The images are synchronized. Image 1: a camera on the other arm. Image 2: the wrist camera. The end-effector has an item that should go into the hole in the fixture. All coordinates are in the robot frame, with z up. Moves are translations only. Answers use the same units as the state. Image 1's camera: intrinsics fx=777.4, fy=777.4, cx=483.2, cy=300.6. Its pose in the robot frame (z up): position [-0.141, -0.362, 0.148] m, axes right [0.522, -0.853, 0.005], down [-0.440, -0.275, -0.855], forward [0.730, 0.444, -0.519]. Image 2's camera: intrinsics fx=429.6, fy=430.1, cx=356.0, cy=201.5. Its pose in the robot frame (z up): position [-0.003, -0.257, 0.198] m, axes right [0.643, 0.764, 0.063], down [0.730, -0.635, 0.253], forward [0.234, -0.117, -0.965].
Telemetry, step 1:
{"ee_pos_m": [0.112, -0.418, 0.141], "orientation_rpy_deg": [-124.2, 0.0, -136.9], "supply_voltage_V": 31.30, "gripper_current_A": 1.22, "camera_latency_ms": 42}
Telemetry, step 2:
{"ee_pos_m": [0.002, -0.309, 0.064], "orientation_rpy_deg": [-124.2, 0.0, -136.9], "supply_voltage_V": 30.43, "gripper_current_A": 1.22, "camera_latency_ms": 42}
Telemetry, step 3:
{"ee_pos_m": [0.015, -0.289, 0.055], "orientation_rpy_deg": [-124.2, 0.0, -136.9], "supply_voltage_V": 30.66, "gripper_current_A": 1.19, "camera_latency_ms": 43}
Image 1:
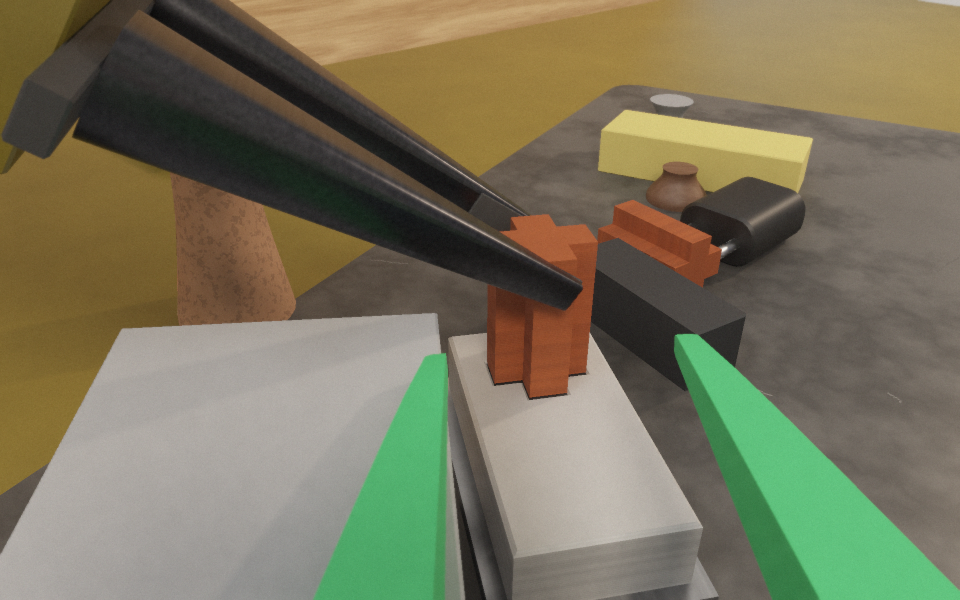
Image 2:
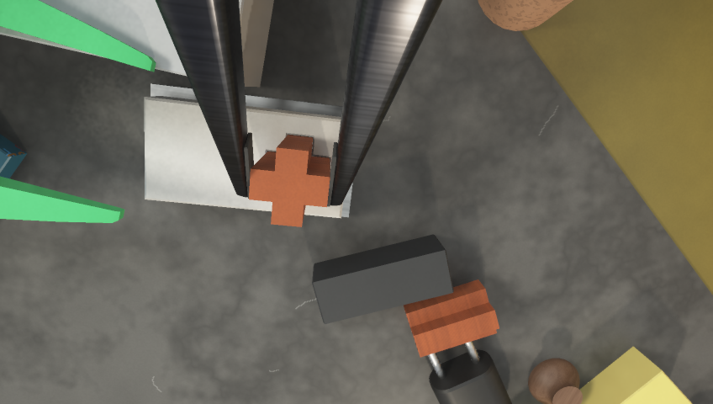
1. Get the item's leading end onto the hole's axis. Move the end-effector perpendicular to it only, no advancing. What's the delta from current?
[0.000, 0.000, 0.000]
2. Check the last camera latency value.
43 ms
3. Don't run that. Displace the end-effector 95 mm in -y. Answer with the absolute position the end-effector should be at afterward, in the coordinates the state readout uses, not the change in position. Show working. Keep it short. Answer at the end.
Now at [0.015, -0.289, 0.055]
Move by [0.000, -0.095, 0.000]
x: 0.015 + 0.000 = 0.015
y: -0.289 - 0.095 = -0.384
z: 0.055 + 0.000 = 0.055
Answer: [0.015, -0.384, 0.055]
